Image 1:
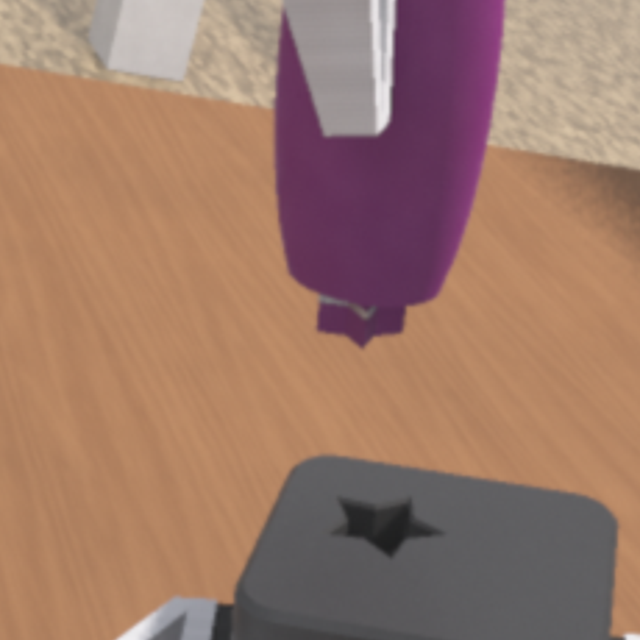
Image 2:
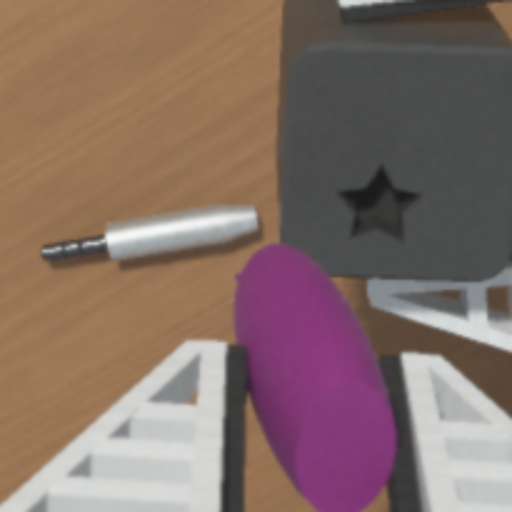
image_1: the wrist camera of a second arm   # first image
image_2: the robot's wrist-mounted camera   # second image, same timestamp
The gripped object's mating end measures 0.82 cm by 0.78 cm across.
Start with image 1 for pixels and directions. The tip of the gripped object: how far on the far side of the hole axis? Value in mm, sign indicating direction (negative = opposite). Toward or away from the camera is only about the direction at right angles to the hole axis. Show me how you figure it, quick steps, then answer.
Image 1: tip at x=358, y=325, hole at x=381, y=523
Image 2: tip at x=266, y=284, hole at x=379, y=207
Let g be the gap along the axis, d the offset away from image 1's camera, and s the offset to the right in image 1
s ≈ -3.9 mm
In image 1 it looks 18.1 mm out along the axis: 0.87 g + 0.5 d + 0.01 s = 18.1
In image 2 it looks -15.1 mm across the axis (right is positive): -0.99 d + 0.16 s = -15.1
Solving: g = 12.4 mm, d = 14.6 mm
So: 14.6
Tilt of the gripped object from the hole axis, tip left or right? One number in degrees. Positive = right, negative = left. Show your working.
Tip at x=358, y=325
10 mm back along its center line: x=368, y=231
If it were straight, that would be at x=367, y=223
The difference has a component of 1.7 px right
At about 11.12 px/mm, that's 1.7 / 11.12 = 0.2 mm
Its rear end leans asin(0.2 / 10) = 1° that way, so its tip points left
So: -1
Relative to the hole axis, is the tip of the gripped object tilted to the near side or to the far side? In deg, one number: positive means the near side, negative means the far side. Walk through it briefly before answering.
If it were straight, the gripped object would be seen about 67° from end-on
It's seen about 58° from end-on
Its rear end leans 67 - 58 = 9° to the near side, so its tip points to the far side
So: -9
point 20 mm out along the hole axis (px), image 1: x=403, y=315
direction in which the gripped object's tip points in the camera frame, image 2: [-0.10, -0.36, 0.93]
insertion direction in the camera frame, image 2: [0.06, -0.39, 0.92]
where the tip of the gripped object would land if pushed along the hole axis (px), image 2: x=265, y=245
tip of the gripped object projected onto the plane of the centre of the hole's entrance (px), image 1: x=346, y=444
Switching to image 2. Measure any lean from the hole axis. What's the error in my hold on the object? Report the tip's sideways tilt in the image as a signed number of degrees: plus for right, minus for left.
-10°
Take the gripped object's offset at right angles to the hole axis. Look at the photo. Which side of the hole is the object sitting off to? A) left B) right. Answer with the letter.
A
